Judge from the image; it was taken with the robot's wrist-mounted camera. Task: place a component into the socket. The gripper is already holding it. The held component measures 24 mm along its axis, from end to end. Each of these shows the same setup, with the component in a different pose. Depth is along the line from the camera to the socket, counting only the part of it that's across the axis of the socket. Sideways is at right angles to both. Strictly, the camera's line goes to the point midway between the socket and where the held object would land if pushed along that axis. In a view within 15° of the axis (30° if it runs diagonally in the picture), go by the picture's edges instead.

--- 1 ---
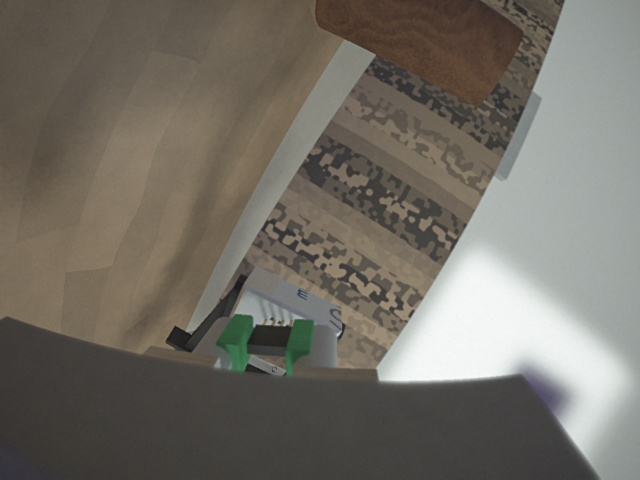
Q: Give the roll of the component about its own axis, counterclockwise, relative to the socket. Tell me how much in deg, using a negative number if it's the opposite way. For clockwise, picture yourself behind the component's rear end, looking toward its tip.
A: +26
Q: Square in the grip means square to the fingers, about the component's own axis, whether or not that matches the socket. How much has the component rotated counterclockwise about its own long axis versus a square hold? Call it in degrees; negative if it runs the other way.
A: +1
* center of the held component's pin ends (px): [278, 320]
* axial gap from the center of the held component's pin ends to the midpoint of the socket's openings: 0.2 mm

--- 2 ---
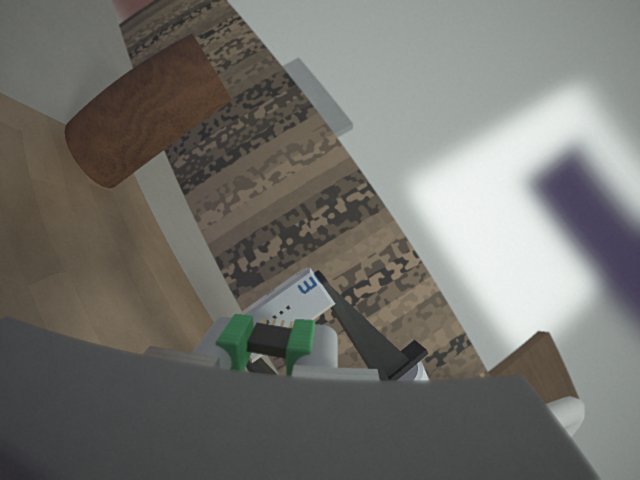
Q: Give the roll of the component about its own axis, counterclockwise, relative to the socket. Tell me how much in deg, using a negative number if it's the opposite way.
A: -42
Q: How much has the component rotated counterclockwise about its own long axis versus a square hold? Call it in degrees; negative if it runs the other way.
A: -6
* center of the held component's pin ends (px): [278, 320]
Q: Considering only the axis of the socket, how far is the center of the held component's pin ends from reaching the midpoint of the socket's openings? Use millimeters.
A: Can't tell exactly from nearly end-on: about 0 to 8 mm. A side view would settle it.

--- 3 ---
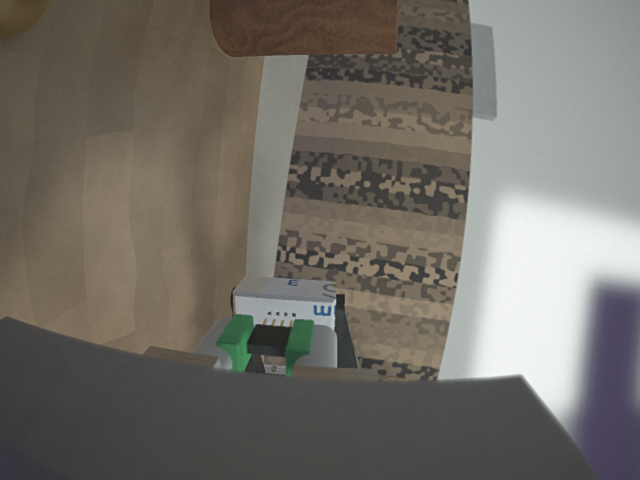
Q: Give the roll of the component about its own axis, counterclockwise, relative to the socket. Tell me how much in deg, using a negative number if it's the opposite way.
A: 0
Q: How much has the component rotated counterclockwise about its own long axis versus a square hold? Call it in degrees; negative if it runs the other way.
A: 0
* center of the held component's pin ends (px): [278, 320]
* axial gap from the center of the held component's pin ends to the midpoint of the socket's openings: 6.3 mm

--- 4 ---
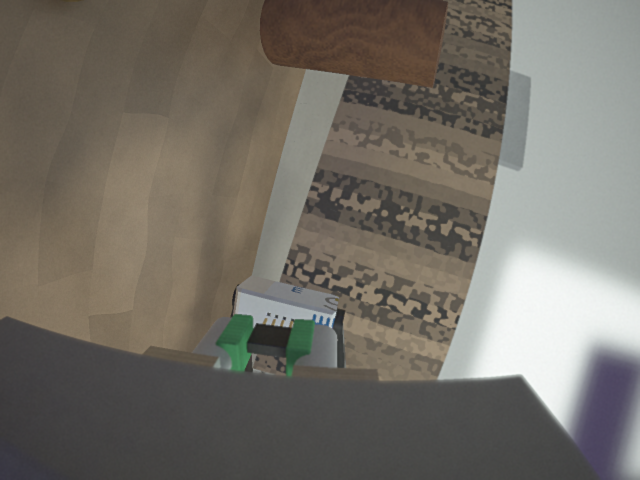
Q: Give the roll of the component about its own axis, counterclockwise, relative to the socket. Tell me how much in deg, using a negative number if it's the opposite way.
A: +6
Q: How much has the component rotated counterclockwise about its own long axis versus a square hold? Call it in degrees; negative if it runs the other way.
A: -3
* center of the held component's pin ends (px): [278, 320]
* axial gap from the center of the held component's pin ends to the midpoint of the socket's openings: 7.0 mm

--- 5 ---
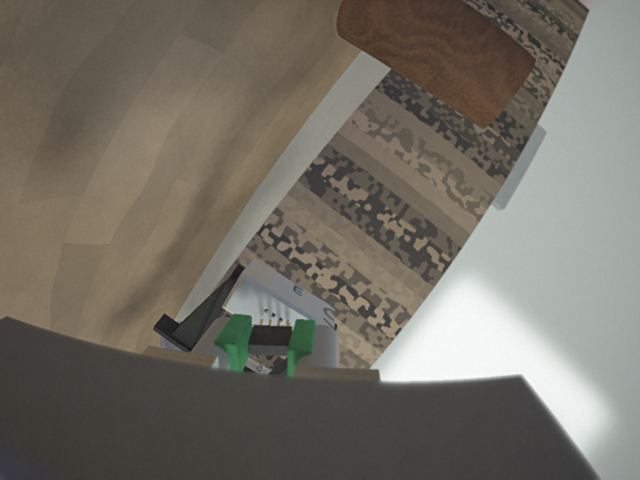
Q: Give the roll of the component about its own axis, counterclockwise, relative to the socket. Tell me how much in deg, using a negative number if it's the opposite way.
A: +31
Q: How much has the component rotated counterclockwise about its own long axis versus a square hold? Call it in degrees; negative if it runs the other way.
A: 0
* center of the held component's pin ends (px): [274, 320]
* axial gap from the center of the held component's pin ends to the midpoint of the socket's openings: 0.7 mm

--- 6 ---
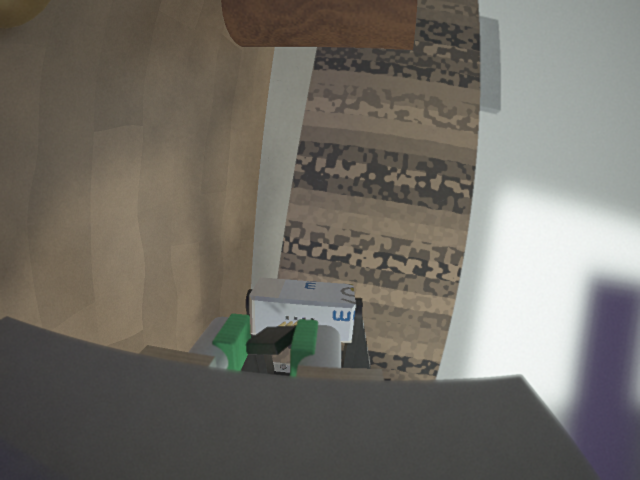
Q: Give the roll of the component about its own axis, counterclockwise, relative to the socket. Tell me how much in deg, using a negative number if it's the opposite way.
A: +22
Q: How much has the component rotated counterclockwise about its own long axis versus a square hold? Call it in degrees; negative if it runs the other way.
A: +21
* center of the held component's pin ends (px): [295, 321]
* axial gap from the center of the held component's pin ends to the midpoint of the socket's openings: 5.1 mm
